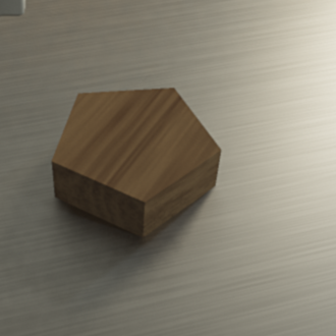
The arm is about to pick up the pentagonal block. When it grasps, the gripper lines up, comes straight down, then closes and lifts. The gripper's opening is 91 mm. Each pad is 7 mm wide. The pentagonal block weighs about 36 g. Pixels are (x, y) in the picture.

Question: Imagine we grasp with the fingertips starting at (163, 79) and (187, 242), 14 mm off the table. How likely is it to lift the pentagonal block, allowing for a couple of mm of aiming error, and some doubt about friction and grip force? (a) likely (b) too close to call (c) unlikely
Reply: a
